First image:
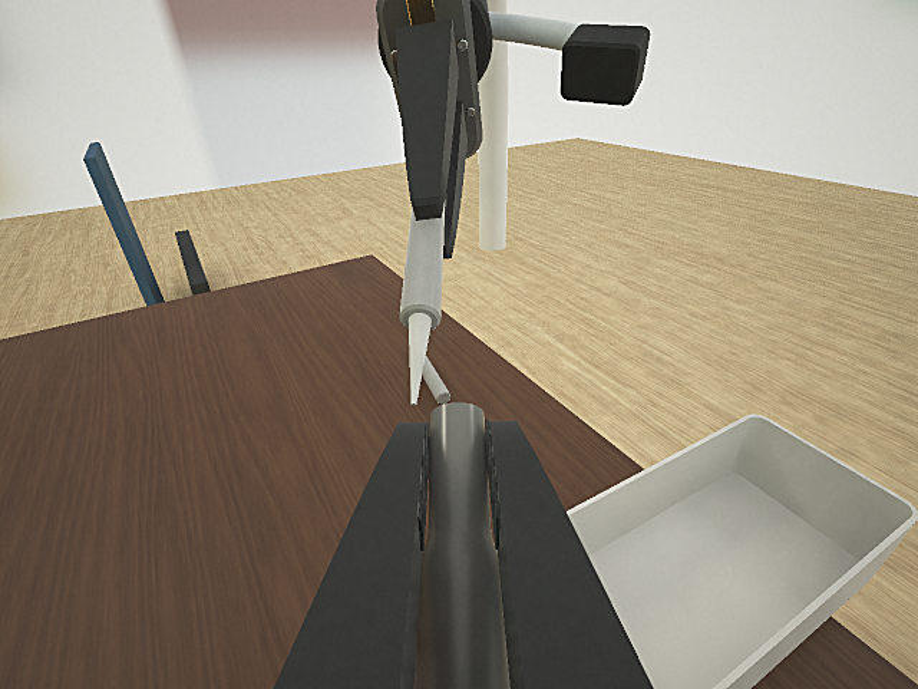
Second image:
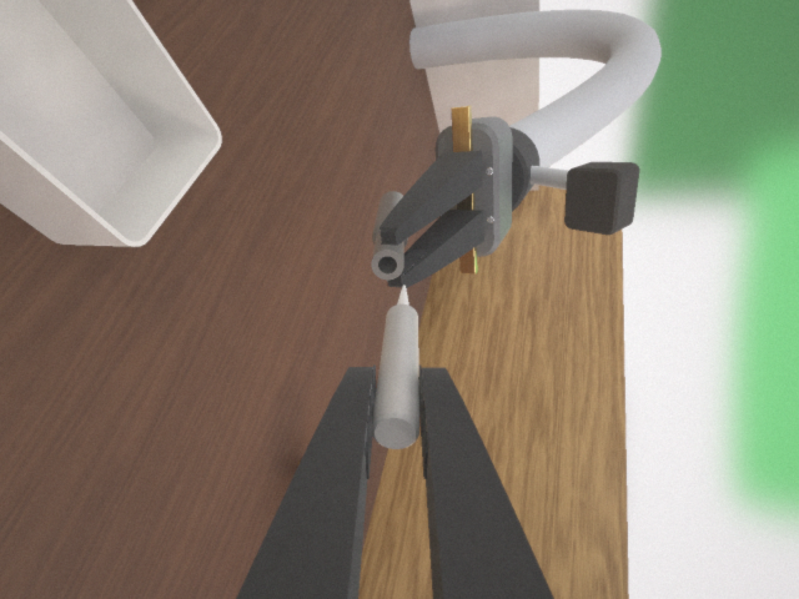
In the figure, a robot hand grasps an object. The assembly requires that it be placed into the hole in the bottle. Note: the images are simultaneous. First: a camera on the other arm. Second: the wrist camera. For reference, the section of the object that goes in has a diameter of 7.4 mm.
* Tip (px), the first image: (413, 404)
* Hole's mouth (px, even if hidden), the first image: (457, 416)
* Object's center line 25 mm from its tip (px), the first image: (418, 335)
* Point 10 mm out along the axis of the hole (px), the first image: (456, 386)
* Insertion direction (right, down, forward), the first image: [0.02, 0.80, -0.61]
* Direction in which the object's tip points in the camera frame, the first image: [0.00, 0.78, -0.63]
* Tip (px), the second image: (404, 286)
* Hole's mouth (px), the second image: (387, 265)
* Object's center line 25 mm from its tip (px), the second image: (402, 310)
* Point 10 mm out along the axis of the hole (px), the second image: (386, 273)
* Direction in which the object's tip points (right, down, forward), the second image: [0.04, -0.44, 0.90]
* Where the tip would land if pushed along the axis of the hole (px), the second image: (404, 286)
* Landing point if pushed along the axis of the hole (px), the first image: (413, 405)

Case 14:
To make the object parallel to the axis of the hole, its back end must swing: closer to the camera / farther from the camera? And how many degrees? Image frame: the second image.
1° farther

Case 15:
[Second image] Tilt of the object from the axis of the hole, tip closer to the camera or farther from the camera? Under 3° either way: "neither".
neither

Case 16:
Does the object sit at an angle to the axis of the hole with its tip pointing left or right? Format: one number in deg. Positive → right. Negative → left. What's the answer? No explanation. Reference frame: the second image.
2

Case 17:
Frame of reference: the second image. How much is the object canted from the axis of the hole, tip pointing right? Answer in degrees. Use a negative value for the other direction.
2

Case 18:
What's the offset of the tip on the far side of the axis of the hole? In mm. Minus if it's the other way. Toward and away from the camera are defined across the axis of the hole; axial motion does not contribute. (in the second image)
10.8

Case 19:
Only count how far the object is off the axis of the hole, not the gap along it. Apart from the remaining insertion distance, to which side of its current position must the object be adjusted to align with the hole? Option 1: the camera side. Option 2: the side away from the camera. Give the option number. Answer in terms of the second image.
1

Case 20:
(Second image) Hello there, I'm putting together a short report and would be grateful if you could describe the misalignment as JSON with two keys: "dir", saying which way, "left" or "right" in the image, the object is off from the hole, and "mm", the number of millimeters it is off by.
{"dir": "right", "mm": 8.3}

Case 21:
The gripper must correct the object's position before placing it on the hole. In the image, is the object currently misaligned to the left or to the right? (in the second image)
To the right
